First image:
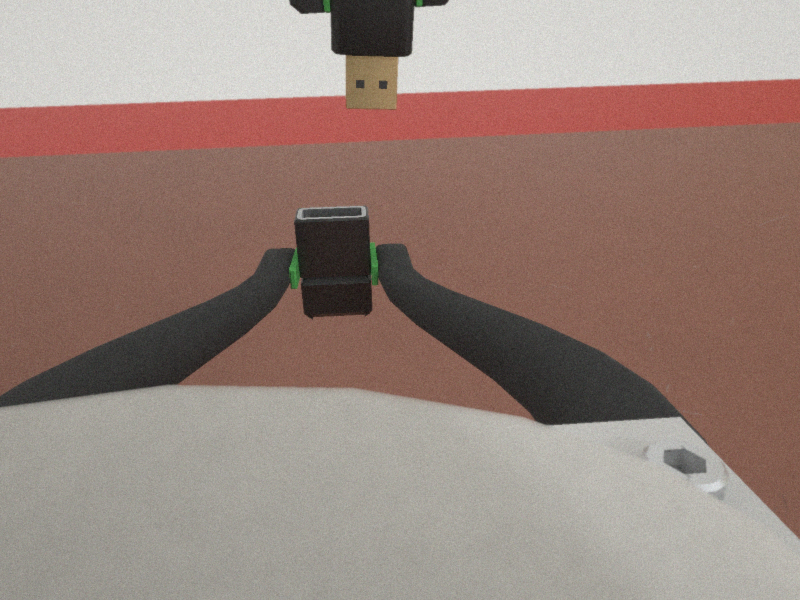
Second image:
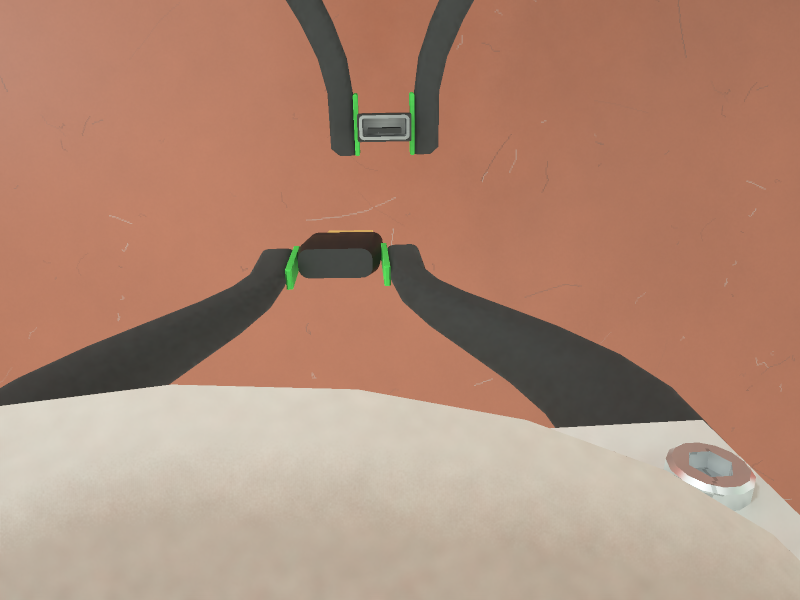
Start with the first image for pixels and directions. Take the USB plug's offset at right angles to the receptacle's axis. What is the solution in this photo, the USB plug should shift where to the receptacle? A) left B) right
A

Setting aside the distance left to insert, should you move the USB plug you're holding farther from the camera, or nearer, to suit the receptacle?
Nearer

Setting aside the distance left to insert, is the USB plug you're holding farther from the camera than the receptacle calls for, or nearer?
Farther

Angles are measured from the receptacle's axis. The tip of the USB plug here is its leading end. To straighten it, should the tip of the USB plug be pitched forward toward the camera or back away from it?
The tip should be pitched forward toward the camera.

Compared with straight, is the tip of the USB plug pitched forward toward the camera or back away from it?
The tip is pitched back away from the camera.

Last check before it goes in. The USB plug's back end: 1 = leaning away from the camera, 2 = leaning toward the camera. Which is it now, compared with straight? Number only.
2

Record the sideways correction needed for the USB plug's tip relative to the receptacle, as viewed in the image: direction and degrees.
Right, 3°

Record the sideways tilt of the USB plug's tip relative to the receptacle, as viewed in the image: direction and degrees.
Left, 3°
